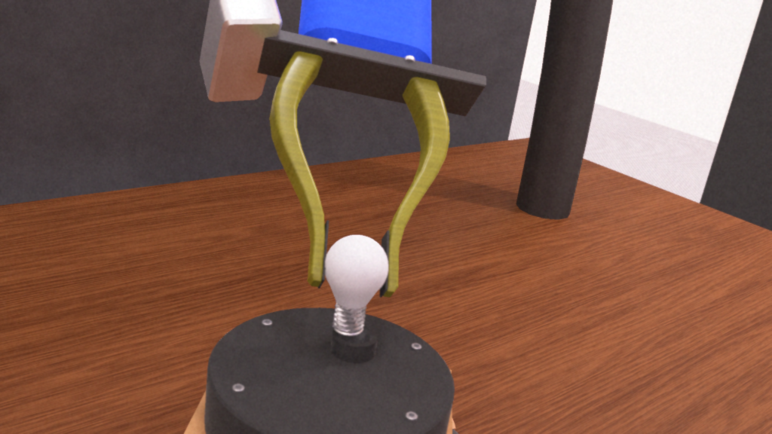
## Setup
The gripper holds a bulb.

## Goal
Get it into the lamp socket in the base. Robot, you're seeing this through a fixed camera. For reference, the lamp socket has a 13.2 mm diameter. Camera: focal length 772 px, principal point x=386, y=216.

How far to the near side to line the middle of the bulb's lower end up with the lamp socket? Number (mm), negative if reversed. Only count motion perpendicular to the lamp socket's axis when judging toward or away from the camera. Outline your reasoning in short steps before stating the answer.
Leading end at x=347, y=328, lamp socket at x=355, y=334
Gap along the axis ≈ 1.9 mm
Pushed straight in, it lands at x=347, y=332
Its miss has a component of 0.7 px to the far side
Scale that way ≈ 1.34 px/mm
Offset = 0.7 / 1.34 = 0.5 mm
Answer: +0.5
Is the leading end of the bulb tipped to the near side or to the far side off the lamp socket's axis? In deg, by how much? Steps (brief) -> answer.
Leading end at x=347, y=328
30 mm back along its center line: x=357, y=257
If it were straight, that would be at x=357, y=257
The difference has a component of 0.0 px to the far side
At about 1.15 px/mm, that's 0.0 / 1.15 = 0.0 mm
Its tail end leans asin(0.0 / 30) = 0° that way
Answer: 0 deg
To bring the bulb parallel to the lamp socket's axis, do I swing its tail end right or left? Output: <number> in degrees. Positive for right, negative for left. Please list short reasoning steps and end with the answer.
Leading end at x=347, y=328
30 mm back along its center line: x=357, y=257
If it were straight, that would be at x=357, y=257
The difference has a component of 0.0 px left
At about 2.71 px/mm, that's 0.0 / 2.71 = 0.0 mm
Its tail end leans asin(0.0 / 30) = 0° that way
Answer: 0
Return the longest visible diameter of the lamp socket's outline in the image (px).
34 px
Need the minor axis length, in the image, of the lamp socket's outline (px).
18 px
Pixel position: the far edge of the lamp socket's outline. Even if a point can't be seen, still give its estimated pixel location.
x=356, y=325
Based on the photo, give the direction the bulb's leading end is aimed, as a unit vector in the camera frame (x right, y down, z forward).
[-0.14, 0.92, 0.37]
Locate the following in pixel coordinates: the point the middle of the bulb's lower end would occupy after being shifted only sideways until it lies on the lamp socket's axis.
x=355, y=330
